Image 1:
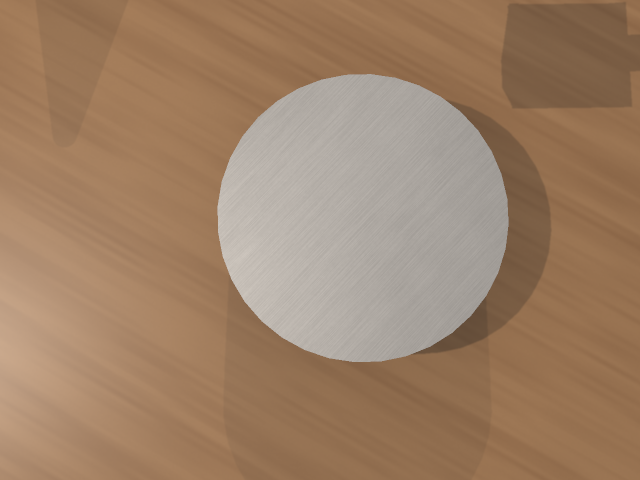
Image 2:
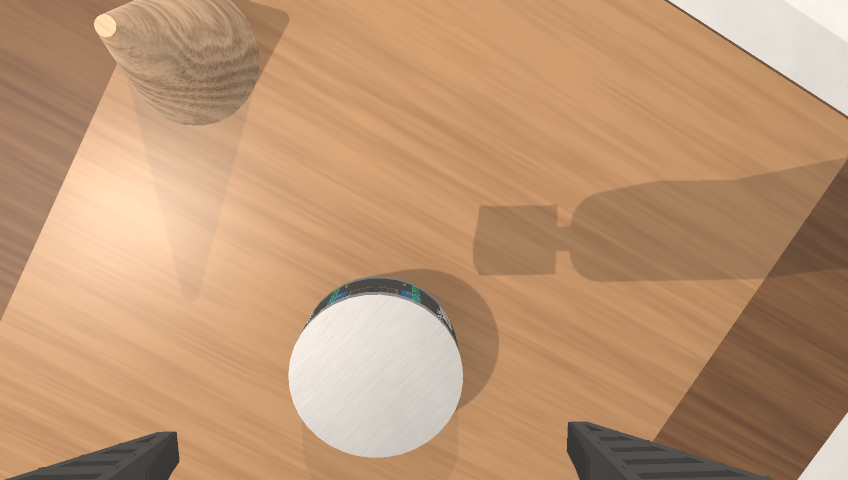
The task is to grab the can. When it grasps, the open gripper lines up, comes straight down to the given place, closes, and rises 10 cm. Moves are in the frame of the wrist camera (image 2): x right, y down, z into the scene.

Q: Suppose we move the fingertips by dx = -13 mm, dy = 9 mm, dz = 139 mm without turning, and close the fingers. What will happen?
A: It's held firmly, and lifts cleanly.
